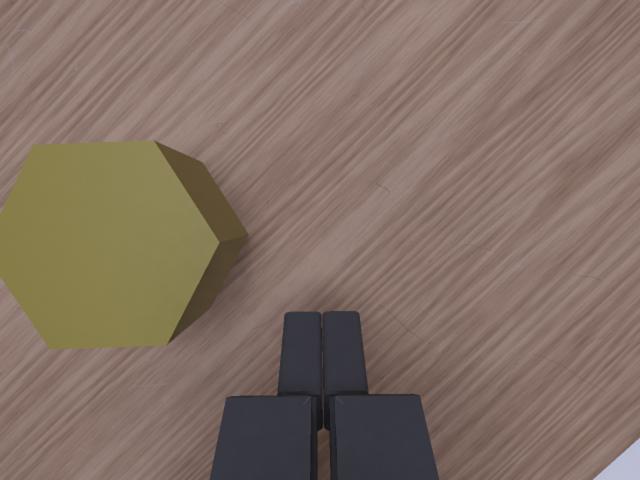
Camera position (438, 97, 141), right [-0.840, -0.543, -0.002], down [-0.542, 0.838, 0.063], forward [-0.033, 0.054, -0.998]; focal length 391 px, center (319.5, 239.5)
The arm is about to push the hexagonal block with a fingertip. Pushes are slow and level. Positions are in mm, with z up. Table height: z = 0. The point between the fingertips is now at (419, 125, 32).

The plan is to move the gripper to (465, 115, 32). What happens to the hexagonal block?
It slides, and turns counterclockwise by about 25° (seen from above).

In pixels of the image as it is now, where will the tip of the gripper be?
(204, 214)
